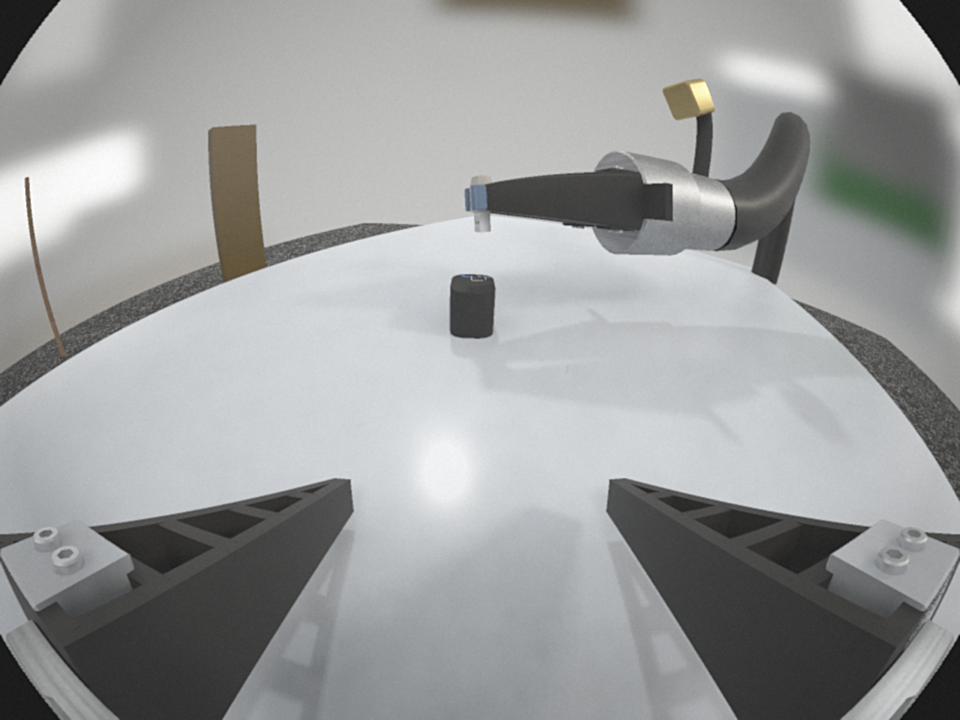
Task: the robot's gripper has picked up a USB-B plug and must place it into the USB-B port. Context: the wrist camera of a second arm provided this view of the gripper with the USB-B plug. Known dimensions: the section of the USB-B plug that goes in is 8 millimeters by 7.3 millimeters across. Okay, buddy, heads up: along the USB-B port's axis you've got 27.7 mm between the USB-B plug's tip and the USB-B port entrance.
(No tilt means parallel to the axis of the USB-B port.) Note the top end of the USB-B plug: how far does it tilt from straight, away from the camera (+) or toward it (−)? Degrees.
6°
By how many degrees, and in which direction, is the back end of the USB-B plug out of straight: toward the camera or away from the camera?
6°, away from the camera
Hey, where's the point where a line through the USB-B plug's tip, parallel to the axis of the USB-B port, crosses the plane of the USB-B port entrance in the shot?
(481, 276)
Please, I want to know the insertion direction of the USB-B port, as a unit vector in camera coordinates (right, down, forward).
[-0.04, 0.87, 0.49]
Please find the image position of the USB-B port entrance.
(478, 278)
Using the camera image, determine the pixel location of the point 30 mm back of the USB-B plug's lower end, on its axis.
(480, 181)
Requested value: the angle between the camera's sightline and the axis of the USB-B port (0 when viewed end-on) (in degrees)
74°
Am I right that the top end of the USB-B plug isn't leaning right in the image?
Yes
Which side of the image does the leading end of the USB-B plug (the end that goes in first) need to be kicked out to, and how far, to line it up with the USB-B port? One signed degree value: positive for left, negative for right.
5°
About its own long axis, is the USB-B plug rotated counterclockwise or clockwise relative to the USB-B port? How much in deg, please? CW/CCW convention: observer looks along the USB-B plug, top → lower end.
Unclear from this view: somewhere between 3° clockwise and 32° counterclockwise. I'd look again from closer, or from another side.
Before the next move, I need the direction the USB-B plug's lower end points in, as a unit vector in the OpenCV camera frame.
[0.05, 0.91, 0.40]
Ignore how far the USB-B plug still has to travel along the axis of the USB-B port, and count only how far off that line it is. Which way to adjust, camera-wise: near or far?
Near.
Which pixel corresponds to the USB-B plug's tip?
(483, 231)
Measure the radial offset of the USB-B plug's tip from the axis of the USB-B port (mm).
4 mm
